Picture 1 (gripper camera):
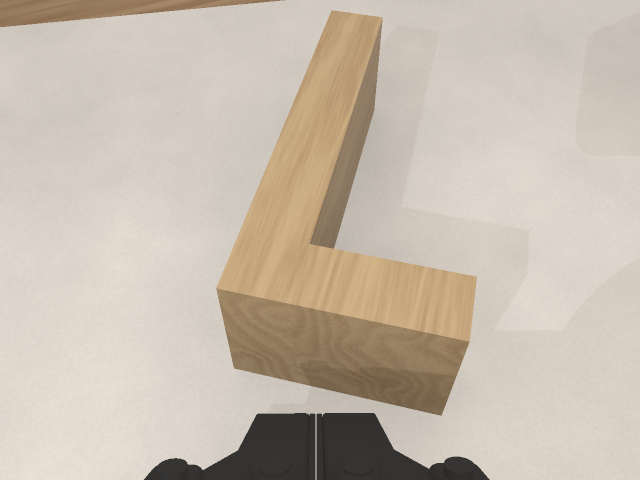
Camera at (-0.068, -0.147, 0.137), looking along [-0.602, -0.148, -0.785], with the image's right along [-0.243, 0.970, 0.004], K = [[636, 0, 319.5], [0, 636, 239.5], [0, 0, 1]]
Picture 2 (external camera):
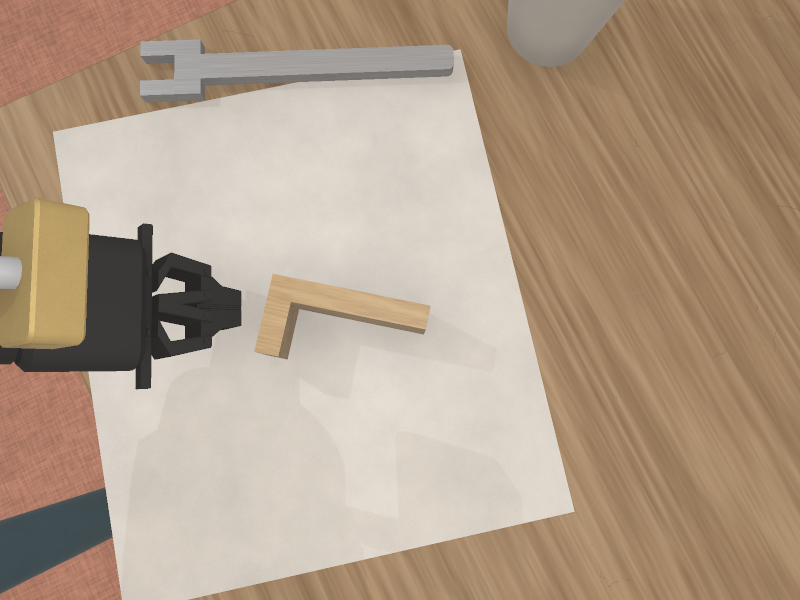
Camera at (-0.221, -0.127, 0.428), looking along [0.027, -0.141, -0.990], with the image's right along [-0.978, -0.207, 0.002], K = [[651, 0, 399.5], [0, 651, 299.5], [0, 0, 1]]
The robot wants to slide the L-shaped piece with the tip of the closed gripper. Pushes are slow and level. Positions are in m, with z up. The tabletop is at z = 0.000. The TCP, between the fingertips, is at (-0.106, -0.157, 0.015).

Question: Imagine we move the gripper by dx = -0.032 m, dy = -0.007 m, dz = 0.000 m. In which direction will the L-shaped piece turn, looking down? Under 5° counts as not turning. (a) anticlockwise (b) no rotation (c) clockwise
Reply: b
